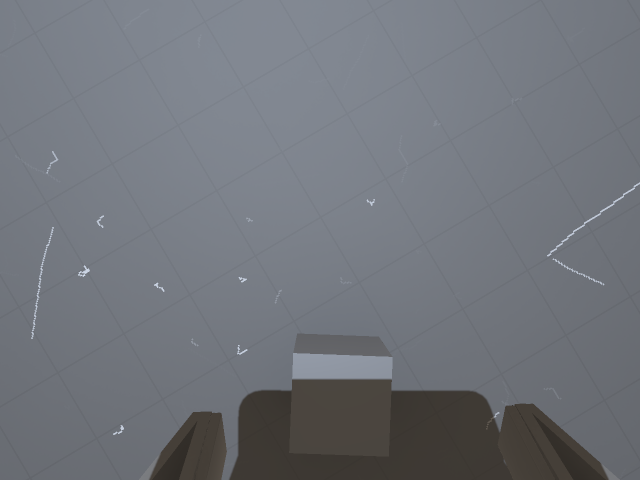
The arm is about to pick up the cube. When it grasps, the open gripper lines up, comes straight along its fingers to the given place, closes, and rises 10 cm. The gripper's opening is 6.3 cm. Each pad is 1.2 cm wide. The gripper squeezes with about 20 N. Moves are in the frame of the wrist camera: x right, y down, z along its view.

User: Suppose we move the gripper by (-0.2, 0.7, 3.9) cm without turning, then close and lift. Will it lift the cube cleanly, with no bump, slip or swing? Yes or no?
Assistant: Yes
